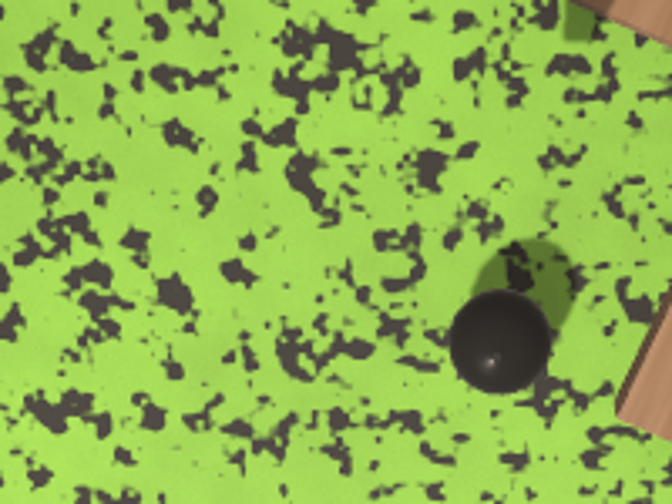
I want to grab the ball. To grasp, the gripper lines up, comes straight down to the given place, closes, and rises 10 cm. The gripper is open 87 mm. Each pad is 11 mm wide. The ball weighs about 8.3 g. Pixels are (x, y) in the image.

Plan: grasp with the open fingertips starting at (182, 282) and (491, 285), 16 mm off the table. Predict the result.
A finger hits the ball on the way in.
